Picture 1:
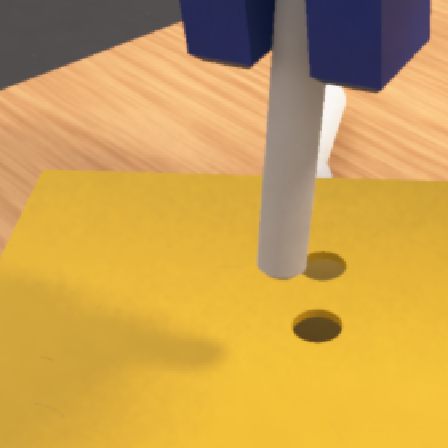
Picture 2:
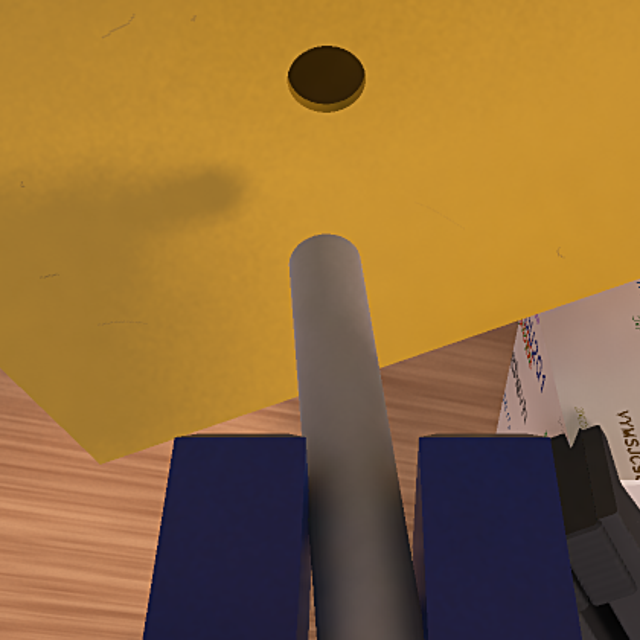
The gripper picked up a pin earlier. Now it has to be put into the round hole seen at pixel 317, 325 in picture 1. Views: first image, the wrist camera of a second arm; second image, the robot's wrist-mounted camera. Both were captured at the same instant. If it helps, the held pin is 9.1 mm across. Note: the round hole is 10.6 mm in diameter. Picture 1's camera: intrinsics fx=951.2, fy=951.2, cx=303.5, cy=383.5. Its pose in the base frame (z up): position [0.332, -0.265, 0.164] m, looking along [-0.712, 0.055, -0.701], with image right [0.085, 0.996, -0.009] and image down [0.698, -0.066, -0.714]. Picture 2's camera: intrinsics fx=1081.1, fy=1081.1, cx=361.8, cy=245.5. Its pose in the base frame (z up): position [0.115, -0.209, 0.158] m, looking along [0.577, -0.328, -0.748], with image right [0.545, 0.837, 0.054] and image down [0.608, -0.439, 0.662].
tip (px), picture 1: (280, 270)
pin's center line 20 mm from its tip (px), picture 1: (289, 170)
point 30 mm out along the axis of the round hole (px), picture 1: (317, 203)
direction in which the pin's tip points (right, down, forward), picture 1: [-0.09, 0.77, 0.63]
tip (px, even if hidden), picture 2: (324, 258)
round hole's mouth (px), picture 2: (326, 79)
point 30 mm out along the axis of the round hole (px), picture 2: (334, 223)
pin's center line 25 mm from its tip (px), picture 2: (340, 388)
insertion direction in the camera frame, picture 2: [-0.05, -0.66, 0.75]
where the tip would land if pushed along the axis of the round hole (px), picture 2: (319, 153)
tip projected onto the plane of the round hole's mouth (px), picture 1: (283, 359)

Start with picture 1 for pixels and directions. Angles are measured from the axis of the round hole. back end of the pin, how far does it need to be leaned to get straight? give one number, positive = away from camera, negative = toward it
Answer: -5°

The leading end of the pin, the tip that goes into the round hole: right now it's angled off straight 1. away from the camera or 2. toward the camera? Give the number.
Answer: 2

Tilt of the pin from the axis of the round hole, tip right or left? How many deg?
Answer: 6° left

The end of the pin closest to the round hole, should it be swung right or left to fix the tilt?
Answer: It should be swung right.

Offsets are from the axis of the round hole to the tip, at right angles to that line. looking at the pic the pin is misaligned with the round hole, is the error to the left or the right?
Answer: to the left

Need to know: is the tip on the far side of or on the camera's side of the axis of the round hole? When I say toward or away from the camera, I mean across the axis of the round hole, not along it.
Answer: camera's side
